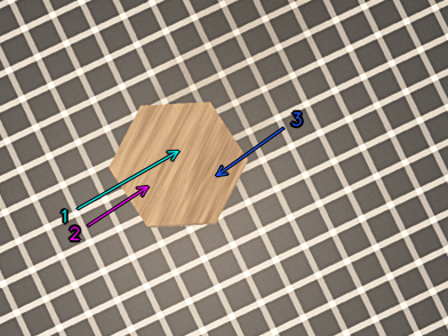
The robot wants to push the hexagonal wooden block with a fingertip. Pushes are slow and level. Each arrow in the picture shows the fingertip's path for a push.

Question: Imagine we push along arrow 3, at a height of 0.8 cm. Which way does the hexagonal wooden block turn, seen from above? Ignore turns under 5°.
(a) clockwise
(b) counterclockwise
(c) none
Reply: a
